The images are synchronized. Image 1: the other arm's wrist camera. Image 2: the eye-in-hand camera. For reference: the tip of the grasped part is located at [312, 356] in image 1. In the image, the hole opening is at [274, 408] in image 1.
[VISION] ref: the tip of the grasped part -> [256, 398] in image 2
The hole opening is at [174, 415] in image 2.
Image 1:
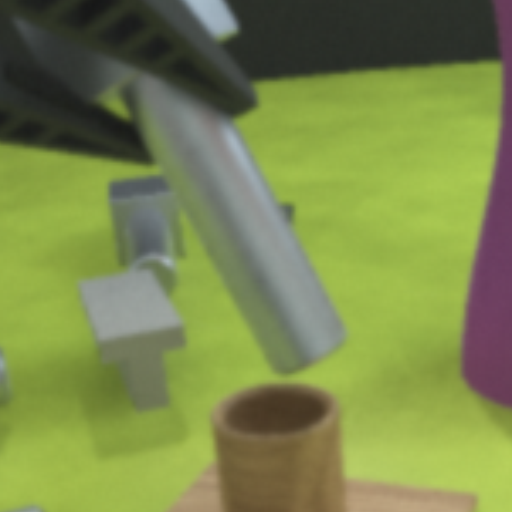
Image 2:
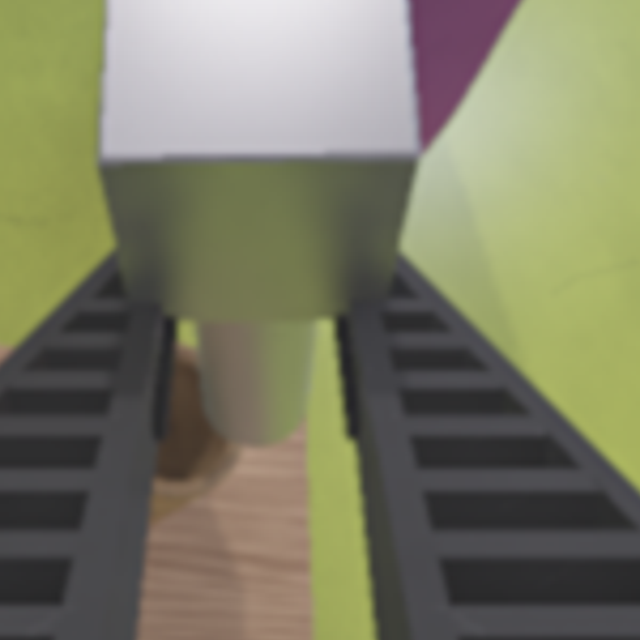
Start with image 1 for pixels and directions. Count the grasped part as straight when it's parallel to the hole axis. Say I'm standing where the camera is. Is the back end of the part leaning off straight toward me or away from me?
Away
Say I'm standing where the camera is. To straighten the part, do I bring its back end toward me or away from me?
Toward
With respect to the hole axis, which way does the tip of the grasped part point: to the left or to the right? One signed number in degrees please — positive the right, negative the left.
23
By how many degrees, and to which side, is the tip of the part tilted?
23° to the right
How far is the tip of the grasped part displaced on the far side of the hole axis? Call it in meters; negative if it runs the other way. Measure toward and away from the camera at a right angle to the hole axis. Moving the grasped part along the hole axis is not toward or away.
-0.0035
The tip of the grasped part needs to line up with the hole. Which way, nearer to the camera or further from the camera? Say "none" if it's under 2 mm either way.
further
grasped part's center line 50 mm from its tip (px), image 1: [194, 141]
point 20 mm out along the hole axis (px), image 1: [265, 321]
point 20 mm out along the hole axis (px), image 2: [220, 378]
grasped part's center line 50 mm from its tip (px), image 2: [256, 270]
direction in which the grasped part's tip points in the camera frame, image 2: [0.00, 0.46, 0.89]
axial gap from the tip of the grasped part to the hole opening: 0.0127 m
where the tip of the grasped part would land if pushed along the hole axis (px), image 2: [225, 420]
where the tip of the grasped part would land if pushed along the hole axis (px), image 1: [317, 412]
